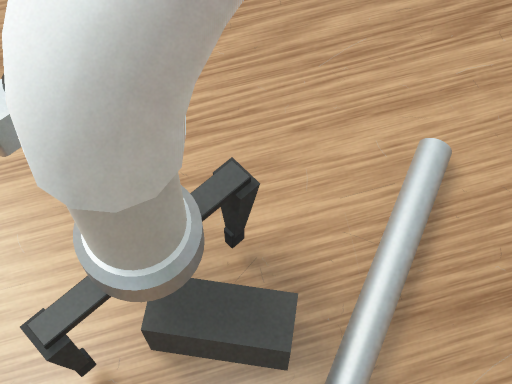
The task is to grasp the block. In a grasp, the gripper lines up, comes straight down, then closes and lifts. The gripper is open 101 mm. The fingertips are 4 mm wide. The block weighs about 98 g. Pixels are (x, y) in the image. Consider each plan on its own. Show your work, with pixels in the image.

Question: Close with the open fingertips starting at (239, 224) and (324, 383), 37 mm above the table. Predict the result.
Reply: Way in: clear.
The fingers overlap it by 4 mm from their tips.
They meet a corner or a slope.
That's too steep for friction to hold.
Answer: It slips out as the fingers close.

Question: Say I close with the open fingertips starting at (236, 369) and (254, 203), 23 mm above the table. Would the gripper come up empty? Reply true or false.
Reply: Way in: clear.
The fingers overlap it by 18 mm from their tips.
Width at the pads: 34 mm
Once gripped, the pads press on it about 10° from head-on.
Weight: about 98 g
Center of mass: (222, 322), 11 mm horizontally from the middle of where it's gripped
The pads can hold that.
Answer: false
